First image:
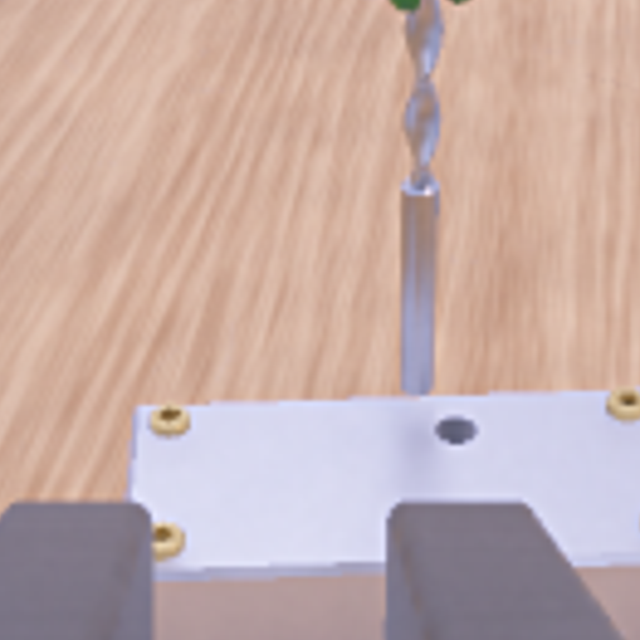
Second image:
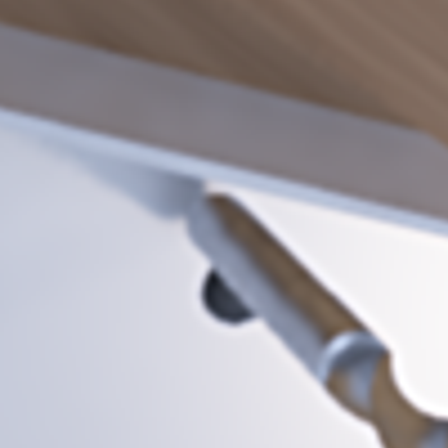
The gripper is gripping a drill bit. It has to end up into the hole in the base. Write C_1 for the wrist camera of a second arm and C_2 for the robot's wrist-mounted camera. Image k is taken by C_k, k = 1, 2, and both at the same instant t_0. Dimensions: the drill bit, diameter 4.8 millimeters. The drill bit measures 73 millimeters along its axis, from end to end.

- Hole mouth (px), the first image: [456, 429]
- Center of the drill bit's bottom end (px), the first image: [416, 388]
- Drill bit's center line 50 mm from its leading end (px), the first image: [422, 54]
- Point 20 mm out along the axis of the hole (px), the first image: [462, 309]
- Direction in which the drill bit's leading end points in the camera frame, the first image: [0.02, 0.77, 0.64]
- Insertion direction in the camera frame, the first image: [0.02, 0.78, 0.63]
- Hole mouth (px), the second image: [239, 289]
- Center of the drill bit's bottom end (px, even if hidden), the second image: [214, 220]
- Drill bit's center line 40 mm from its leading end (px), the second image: [398, 412]
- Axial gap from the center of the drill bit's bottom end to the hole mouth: 3.3 mm
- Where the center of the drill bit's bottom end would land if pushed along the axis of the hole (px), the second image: [202, 208]
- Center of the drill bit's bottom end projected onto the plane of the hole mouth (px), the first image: [416, 406]

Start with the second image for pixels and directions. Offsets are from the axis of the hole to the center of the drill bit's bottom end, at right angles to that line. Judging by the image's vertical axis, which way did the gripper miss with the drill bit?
Up

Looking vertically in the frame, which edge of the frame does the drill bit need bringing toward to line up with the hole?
The bottom edge

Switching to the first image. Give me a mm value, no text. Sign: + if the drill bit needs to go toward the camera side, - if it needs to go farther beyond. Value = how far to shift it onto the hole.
4.8

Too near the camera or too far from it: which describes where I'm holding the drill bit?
Too far from it.
